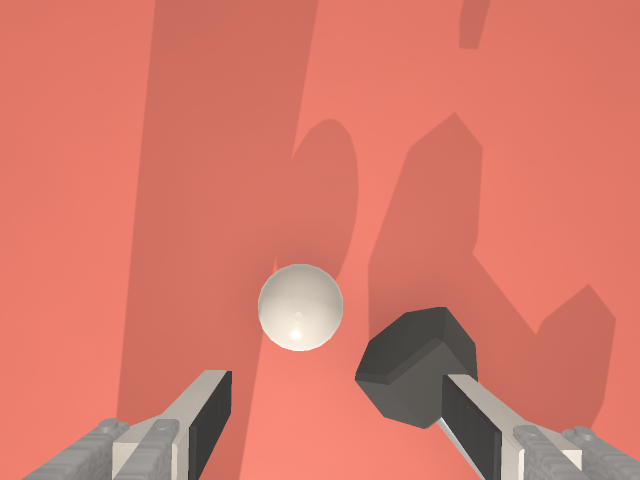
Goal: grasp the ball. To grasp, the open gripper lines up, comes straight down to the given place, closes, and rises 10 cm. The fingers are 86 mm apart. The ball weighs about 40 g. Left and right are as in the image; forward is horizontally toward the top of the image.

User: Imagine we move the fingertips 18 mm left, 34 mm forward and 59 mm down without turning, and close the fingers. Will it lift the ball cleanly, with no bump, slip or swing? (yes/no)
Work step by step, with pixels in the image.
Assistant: Open fingertips: (227, 287) and (372, 290)
Their height above the table: 26 mm
Way in: clear.
The fingers overlap it by 24 mm from their tips.
Width at the pads: 49 mm
Once gripped, the pads press on it about 5° from head-on.
Weight: about 40 g
Center of mass: (300, 306), 10 mm horizontally from the middle of where it's gripped
The pads can hold that.
Answer: yes

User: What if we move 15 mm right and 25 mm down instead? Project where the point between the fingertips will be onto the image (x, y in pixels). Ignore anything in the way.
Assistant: (364, 368)

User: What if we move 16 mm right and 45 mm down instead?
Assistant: (360, 353)
